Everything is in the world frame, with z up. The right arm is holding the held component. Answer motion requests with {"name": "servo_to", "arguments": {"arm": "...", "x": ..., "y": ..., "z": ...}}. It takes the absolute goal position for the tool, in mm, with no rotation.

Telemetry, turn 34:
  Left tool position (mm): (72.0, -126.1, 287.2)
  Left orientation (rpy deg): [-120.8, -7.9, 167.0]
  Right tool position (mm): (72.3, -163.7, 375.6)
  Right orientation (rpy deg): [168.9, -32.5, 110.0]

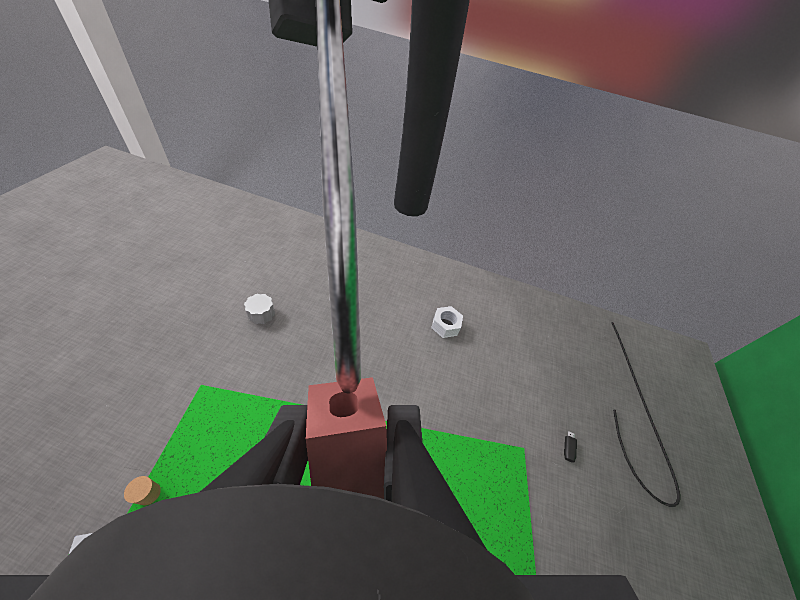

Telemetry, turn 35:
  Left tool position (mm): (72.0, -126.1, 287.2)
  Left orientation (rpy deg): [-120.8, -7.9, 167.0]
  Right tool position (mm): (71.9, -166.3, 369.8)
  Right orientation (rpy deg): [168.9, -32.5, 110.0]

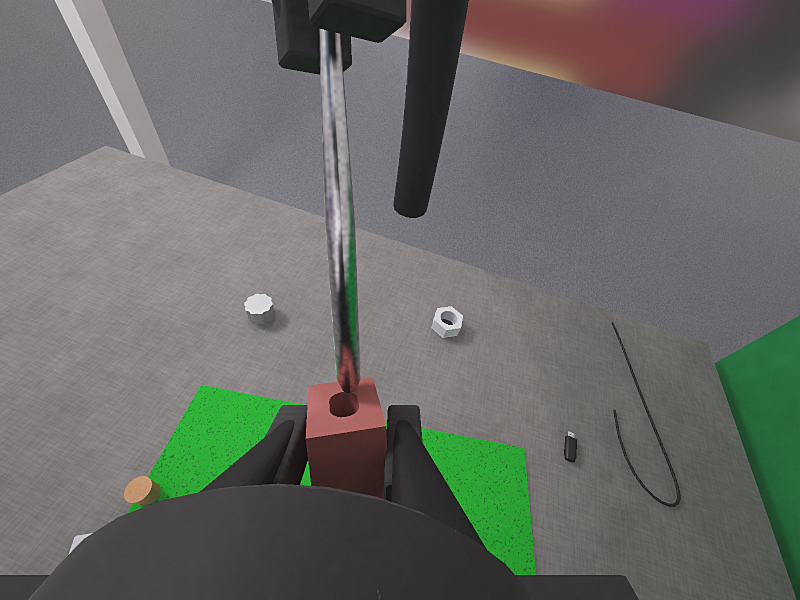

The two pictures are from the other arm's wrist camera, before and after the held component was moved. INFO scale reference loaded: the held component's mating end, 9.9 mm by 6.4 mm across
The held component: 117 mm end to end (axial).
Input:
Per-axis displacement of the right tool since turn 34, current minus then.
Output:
(-0.4, -2.6, -5.8)
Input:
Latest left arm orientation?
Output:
[-120.8, -7.9, 167.0]
